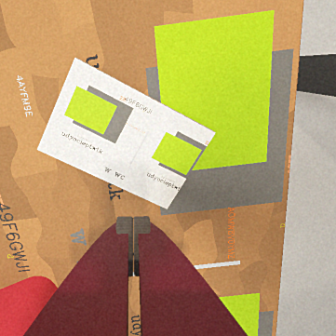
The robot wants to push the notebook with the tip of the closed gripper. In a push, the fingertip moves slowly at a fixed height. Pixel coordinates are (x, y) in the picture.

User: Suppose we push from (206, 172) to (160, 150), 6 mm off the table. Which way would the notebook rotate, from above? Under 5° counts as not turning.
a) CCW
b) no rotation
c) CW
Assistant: b
